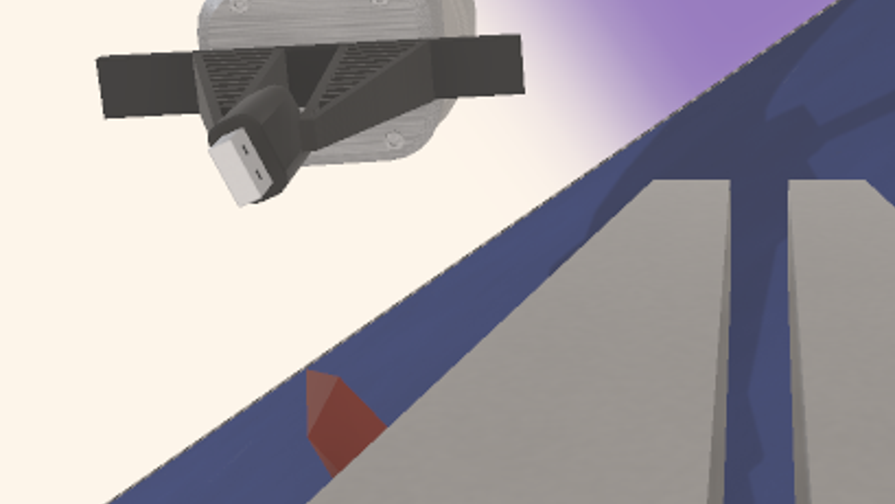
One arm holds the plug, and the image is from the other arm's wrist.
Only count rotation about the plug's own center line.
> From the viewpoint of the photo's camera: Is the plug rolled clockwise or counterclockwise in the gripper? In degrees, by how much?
21° counterclockwise
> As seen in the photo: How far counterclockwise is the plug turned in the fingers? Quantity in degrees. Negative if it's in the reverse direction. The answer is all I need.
+21
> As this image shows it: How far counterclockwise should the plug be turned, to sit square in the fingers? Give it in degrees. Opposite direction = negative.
-21
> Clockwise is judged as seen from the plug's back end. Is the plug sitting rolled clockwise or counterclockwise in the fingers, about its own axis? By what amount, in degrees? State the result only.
21° clockwise
